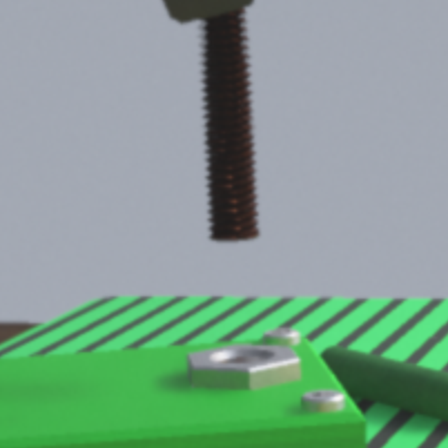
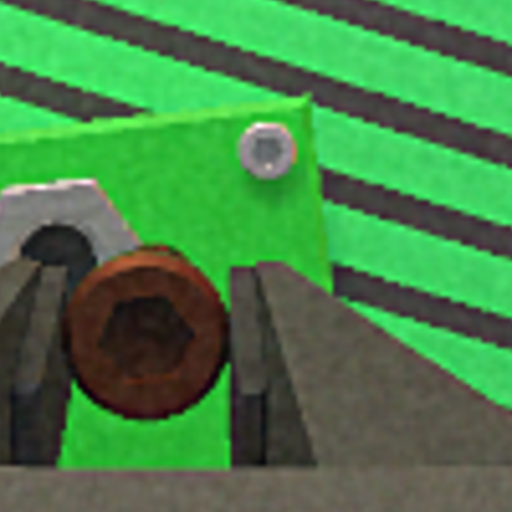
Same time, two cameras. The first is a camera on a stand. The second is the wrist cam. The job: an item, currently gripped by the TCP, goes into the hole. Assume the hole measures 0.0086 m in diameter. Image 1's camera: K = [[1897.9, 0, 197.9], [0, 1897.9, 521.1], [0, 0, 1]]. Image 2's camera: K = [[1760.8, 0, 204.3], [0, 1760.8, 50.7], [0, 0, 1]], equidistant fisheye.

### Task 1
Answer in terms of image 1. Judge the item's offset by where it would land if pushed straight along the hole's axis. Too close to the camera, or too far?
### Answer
Too close.
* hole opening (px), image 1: (242, 356)
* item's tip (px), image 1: (234, 237)
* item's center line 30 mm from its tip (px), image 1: (224, 33)
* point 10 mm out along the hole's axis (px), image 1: (239, 294)
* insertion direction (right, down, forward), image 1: [0.06, 0.95, 0.30]
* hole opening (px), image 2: (56, 263)
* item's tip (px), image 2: (155, 283)
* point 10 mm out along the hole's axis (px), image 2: (49, 271)
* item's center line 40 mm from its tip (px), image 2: (146, 335)
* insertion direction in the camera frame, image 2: [-0.01, 0.03, 1.00]
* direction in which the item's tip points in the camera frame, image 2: [-0.01, 0.04, 1.00]
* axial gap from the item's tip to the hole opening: 20.7 mm
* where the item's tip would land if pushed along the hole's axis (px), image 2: (159, 264)
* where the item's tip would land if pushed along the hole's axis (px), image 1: (241, 371)
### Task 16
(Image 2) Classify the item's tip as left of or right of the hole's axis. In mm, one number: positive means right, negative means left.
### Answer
+11.2
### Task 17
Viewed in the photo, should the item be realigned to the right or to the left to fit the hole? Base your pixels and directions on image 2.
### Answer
Left
